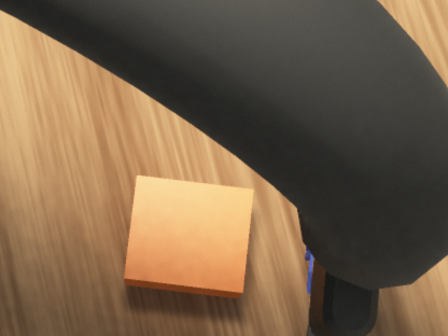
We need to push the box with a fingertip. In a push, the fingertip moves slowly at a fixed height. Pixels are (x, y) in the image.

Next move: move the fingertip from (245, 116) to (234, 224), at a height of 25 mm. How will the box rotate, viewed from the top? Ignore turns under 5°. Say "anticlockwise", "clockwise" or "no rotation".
clockwise
